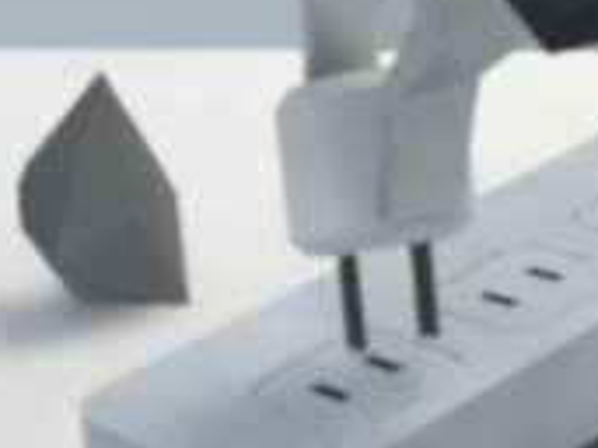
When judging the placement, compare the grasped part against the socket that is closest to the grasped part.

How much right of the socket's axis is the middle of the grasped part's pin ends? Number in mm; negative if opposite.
6.3
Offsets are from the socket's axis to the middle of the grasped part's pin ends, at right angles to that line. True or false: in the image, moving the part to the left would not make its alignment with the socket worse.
True
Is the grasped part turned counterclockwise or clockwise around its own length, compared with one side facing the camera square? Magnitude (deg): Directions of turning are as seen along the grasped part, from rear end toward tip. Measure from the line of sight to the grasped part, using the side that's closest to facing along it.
Counterclockwise, 19.1°
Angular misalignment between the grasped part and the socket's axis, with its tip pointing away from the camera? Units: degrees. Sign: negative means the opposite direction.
-20.9
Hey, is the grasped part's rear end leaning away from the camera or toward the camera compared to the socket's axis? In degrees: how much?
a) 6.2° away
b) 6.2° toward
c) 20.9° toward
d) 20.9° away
d
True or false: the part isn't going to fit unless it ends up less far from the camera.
True
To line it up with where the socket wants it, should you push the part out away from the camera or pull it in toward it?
Pull in
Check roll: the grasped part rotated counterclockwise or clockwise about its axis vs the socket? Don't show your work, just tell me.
Clockwise
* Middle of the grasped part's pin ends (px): [393, 343]
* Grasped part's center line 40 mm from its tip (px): [367, 97]
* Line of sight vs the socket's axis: 62.4°
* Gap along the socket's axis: 4.7 mm
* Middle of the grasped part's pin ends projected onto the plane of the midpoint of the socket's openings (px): [394, 369]
